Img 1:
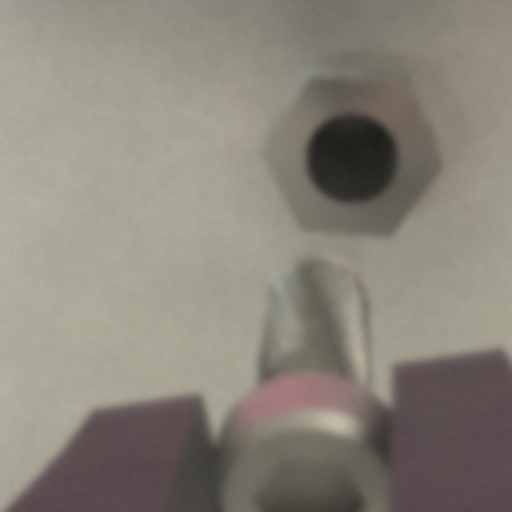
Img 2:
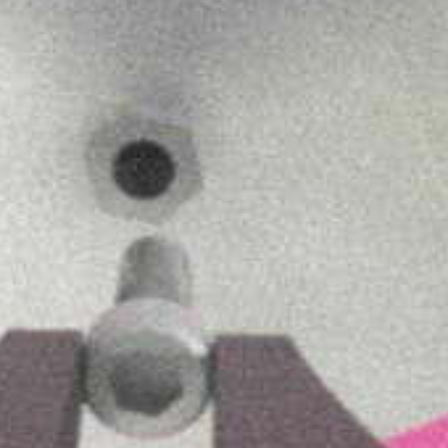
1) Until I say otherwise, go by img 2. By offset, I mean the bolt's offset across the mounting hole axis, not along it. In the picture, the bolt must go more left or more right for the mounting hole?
More left
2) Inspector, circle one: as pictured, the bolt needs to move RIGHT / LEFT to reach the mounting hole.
Left
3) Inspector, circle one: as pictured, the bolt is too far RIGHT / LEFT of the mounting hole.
Right
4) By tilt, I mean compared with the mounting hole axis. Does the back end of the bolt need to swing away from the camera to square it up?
Yes
